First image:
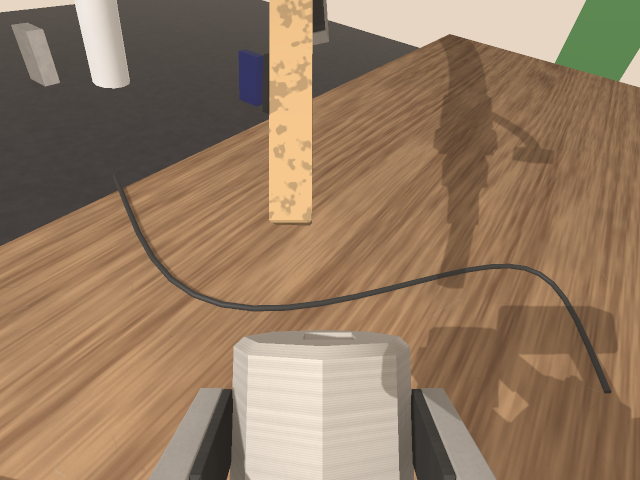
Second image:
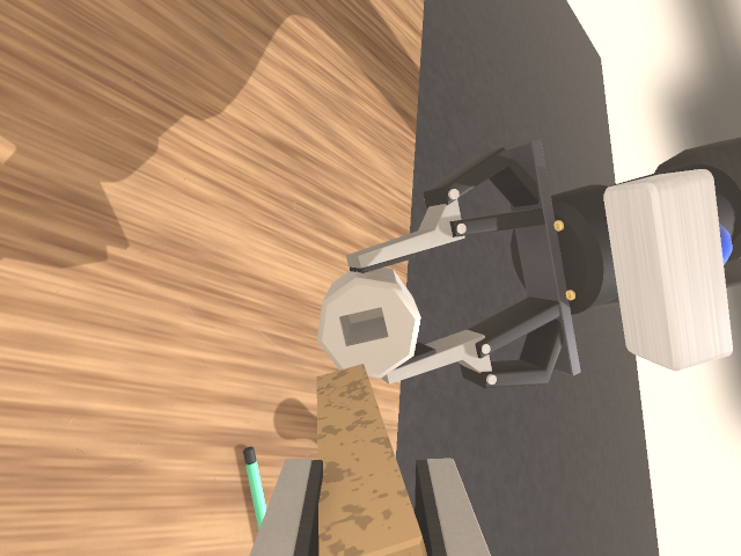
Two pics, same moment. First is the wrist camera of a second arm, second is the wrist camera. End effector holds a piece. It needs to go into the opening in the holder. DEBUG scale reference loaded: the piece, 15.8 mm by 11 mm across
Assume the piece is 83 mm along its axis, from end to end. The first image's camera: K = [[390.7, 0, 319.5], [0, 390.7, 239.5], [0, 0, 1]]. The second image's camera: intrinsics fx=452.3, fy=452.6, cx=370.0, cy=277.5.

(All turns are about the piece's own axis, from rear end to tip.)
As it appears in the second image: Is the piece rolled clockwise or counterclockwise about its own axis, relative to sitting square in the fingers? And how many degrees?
counterclockwise, 14 degrees
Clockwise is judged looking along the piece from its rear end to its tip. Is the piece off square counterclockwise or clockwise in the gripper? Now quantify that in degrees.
counterclockwise, 14 degrees
